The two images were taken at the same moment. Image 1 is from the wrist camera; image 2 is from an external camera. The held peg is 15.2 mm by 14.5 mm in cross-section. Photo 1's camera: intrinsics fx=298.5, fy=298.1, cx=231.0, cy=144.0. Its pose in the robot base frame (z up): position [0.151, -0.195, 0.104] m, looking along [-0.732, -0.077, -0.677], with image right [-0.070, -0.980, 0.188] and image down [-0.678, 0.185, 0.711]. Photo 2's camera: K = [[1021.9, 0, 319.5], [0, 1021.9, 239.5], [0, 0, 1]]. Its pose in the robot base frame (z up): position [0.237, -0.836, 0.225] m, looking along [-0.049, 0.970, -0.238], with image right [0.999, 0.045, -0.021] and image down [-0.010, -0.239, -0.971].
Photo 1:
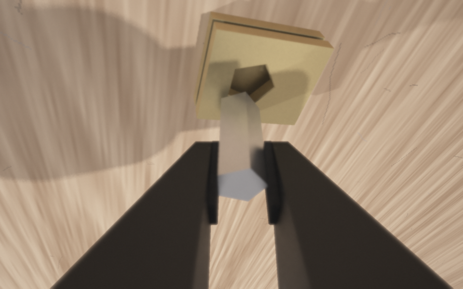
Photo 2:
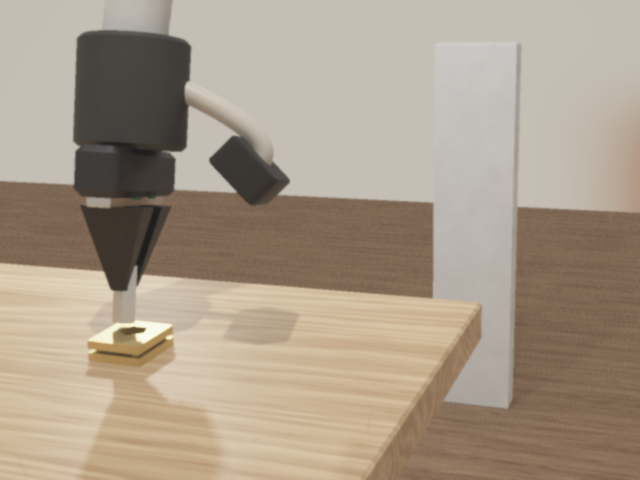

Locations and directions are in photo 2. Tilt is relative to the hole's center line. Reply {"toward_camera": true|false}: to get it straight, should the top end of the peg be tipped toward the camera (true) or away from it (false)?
{"toward_camera": true}
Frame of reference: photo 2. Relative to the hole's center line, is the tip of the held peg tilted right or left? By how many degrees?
6° left
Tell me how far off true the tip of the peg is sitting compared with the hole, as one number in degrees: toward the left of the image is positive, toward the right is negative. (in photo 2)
6°
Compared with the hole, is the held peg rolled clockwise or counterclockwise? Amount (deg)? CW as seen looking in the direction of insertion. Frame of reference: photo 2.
14° counterclockwise
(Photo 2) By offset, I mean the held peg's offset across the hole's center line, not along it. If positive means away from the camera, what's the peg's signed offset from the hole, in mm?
+7.7 mm
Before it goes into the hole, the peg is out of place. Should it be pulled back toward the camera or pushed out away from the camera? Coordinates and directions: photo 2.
Pulled back
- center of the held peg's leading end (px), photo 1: (238, 108)
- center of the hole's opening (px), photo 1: (251, 84)
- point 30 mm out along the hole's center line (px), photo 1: (274, 141)
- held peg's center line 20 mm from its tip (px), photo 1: (239, 144)
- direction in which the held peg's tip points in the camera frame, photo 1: [0.00, -0.69, 0.73]
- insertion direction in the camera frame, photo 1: [-0.19, -0.71, 0.68]
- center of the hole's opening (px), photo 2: (133, 330)
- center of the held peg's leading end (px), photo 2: (124, 322)
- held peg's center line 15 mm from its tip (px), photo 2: (125, 299)
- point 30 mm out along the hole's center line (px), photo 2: (130, 285)
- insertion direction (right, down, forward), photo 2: [0.02, 0.97, 0.24]
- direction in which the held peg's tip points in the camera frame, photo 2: [-0.05, 1.00, 0.06]
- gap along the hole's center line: 3.5 mm
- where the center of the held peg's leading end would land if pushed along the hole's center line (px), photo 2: (124, 327)
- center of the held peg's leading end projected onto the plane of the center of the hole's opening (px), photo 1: (236, 102)
